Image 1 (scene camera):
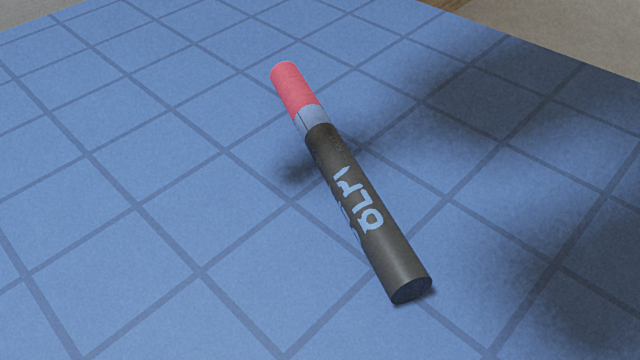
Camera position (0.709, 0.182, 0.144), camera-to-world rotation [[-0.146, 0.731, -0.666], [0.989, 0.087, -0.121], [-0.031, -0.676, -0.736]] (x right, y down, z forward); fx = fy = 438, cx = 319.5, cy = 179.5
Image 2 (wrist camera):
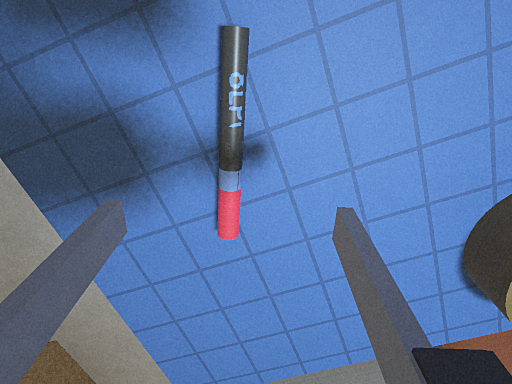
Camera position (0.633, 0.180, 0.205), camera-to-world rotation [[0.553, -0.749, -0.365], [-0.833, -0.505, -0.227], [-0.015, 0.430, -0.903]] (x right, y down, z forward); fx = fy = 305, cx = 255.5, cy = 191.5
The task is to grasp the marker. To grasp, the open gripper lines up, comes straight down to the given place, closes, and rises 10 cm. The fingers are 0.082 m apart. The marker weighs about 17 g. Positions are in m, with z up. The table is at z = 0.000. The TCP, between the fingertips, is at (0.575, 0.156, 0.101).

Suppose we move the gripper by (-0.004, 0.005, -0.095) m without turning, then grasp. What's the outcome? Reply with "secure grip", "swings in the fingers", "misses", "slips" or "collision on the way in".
secure grip
